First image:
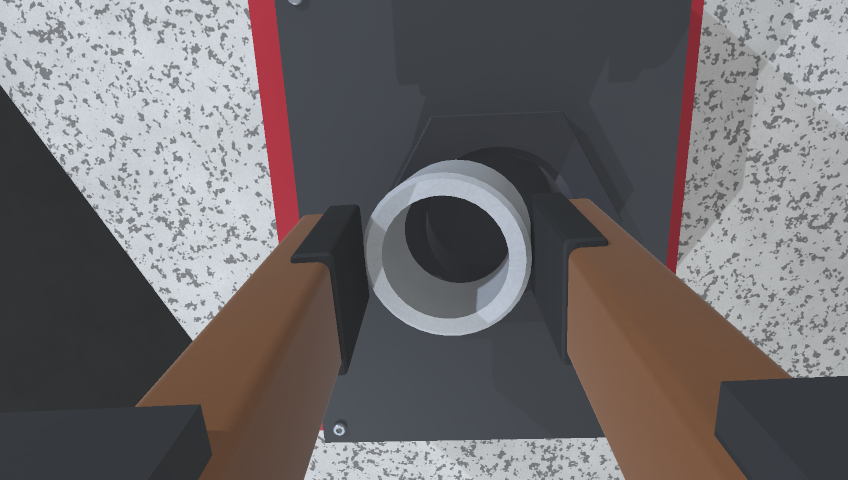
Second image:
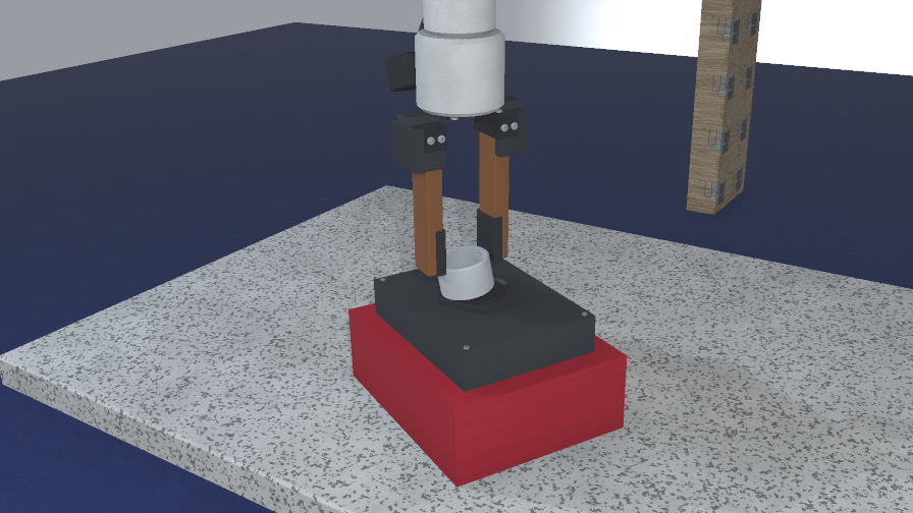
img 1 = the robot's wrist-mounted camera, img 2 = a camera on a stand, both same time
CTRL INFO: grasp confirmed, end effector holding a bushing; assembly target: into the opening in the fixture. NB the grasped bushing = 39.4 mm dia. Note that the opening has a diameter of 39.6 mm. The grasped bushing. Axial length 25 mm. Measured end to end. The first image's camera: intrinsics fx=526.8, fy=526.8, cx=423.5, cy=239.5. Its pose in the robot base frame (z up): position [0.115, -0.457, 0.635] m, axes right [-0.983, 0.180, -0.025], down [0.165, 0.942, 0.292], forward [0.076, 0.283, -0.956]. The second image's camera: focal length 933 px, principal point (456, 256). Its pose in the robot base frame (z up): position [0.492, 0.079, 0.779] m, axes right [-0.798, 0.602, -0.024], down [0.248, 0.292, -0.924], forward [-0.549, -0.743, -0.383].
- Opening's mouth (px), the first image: (496, 225)
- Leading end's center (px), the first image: (457, 232)
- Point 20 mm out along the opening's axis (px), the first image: (505, 247)
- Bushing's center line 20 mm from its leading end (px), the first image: (447, 253)
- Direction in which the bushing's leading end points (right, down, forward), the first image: [0.18, -0.26, 0.95]
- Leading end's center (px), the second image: (467, 287)
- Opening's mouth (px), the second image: (480, 287)
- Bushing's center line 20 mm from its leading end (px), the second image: (462, 262)
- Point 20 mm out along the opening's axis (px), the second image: (480, 262)
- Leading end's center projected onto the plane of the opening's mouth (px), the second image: (467, 291)
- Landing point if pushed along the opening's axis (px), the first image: (457, 228)
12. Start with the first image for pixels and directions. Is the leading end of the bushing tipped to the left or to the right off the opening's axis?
Right
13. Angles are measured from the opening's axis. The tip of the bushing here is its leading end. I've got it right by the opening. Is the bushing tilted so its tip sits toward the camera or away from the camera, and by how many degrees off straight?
Tip away from the camera, 4°
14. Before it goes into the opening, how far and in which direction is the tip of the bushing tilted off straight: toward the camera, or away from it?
4° away from the camera
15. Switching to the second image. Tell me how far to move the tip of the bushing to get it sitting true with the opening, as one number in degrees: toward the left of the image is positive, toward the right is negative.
9°
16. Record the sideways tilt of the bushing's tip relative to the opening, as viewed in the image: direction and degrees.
Right, 9°
